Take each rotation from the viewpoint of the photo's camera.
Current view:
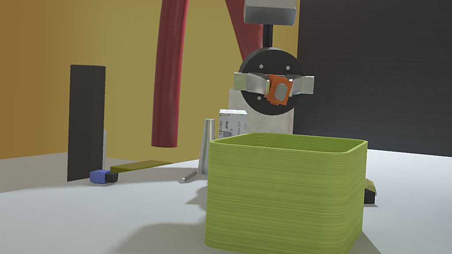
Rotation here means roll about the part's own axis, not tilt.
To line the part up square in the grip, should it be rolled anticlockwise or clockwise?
Anticlockwise
